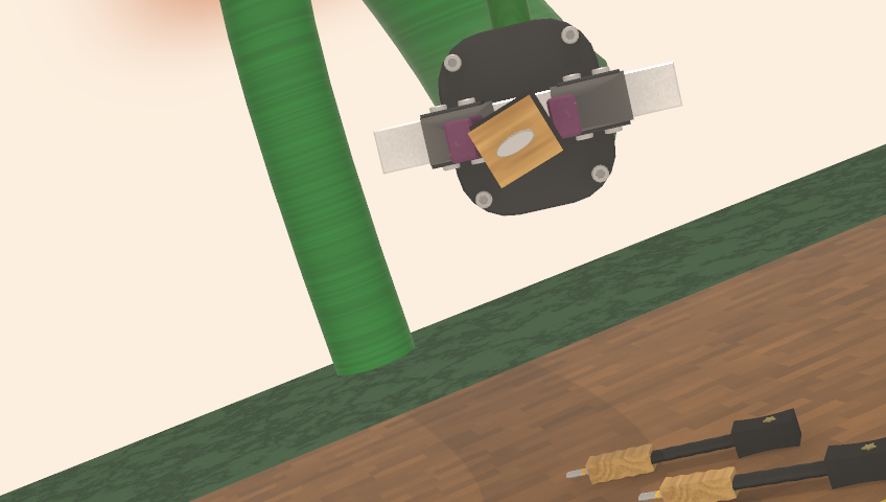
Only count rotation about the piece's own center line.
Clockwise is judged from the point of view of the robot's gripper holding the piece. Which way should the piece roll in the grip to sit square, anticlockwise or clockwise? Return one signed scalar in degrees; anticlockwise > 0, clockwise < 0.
+19
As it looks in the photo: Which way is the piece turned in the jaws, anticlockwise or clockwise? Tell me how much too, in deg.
Anticlockwise, 19°
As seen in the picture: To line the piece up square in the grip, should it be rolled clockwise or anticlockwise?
Clockwise
